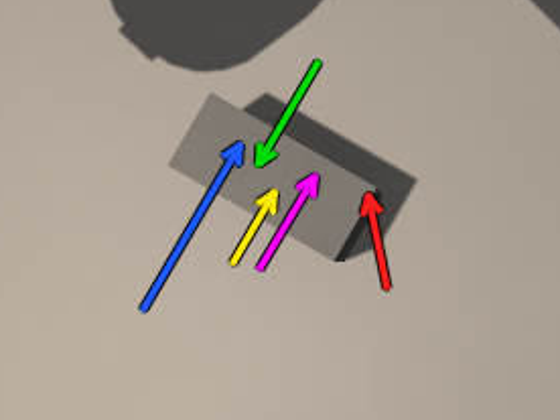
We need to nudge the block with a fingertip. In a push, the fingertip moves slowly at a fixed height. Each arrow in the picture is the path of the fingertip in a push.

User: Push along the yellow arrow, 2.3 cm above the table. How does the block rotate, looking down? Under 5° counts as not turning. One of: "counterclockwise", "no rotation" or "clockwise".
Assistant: no rotation
